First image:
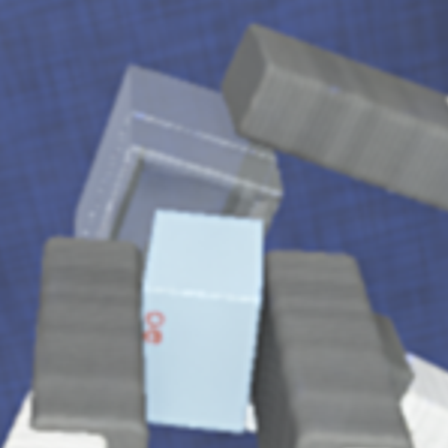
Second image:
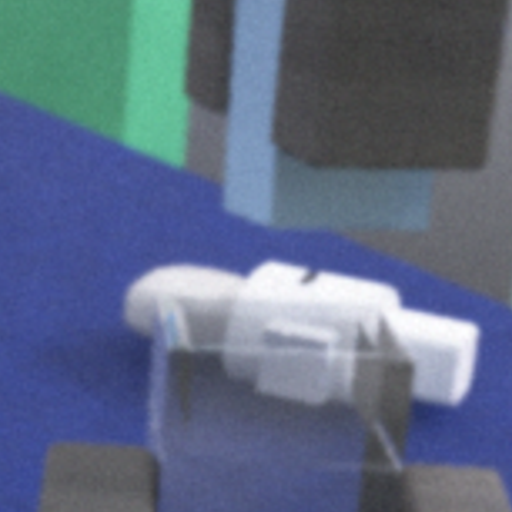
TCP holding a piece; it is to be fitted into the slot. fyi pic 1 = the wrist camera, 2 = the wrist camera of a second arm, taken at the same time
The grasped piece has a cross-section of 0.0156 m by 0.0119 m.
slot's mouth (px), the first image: [175, 252]
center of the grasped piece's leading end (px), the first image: [203, 277]
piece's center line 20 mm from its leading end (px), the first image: [194, 360]
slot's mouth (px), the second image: [280, 323]
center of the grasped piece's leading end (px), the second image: [323, 220]
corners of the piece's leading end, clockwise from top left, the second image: [223, 210], [373, 212], [427, 230], [269, 229]
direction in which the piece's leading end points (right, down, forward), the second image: [-0.06, 0.96, 0.28]
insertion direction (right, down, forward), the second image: [-0.07, 0.93, 0.37]
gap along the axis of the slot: 11 mm
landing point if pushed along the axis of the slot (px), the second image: [312, 331]
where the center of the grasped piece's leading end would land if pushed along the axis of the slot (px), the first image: [198, 237]

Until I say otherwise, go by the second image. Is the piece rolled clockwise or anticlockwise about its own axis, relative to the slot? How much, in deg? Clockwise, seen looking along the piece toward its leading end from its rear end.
anticlockwise, 15°

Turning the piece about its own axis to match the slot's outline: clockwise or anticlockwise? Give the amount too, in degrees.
clockwise, 15°

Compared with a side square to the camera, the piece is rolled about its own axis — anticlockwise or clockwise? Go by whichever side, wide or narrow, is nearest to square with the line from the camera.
anticlockwise

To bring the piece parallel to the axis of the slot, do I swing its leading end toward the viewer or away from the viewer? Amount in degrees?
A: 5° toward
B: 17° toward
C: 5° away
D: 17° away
C

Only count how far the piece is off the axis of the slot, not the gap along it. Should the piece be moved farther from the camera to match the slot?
Yes

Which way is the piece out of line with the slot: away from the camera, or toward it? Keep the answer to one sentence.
It is out of line toward the camera.
